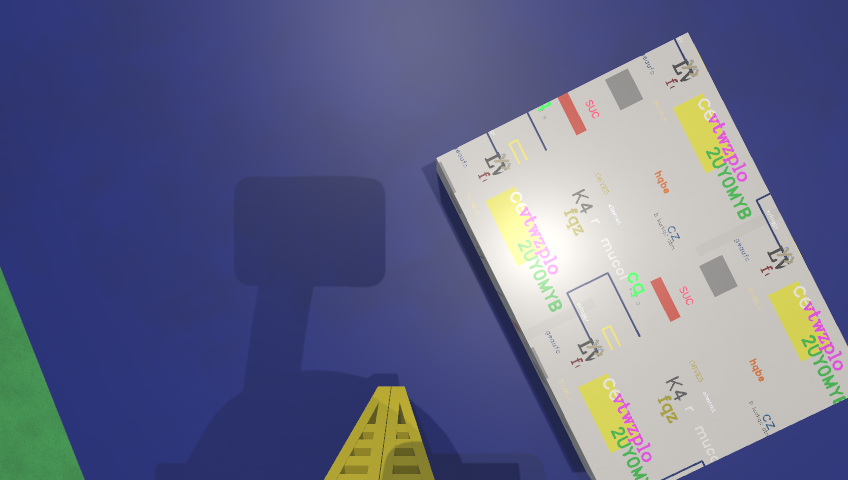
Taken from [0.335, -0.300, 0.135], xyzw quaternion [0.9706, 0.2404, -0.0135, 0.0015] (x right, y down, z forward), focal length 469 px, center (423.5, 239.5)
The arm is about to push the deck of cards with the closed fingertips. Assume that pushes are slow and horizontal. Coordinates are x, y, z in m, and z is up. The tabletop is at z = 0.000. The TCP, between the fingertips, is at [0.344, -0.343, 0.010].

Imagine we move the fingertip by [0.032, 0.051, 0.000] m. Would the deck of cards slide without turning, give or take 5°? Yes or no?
Yes
